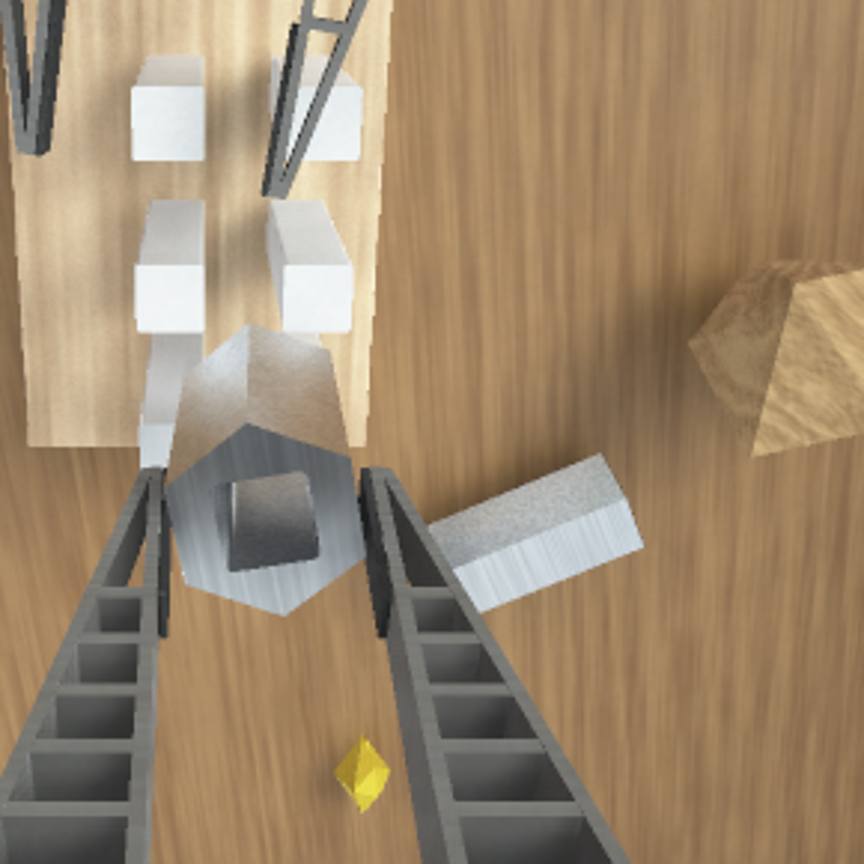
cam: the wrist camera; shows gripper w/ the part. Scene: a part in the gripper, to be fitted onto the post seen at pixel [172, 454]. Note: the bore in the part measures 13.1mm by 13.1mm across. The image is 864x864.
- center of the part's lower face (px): [264, 402]
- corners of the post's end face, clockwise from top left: [138, 424], [204, 424], [204, 484], [140, 484]
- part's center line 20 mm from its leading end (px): [264, 444]
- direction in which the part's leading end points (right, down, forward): [0.04, -0.39, 0.92]
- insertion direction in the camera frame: [0.00, -0.41, 0.91]
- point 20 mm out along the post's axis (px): [169, 497]
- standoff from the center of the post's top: 23 mm
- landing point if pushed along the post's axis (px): [258, 361]

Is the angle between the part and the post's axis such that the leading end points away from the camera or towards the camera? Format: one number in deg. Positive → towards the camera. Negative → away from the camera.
-1

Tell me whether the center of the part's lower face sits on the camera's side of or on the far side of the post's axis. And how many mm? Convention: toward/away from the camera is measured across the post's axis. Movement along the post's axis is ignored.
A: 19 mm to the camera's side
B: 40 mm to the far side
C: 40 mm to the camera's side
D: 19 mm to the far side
A

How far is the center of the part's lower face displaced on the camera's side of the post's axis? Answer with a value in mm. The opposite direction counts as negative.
19

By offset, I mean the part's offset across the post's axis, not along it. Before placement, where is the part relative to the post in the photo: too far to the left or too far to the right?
It's too far to the right.

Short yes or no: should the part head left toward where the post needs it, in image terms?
Yes

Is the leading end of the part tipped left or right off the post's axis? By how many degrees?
right, 2°

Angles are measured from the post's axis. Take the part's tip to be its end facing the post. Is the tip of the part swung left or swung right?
It's swung right.

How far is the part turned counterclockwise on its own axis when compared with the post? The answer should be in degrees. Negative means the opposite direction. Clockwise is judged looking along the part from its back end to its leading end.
11

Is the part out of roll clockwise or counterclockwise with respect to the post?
counterclockwise

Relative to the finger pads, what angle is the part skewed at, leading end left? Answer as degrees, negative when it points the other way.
-2
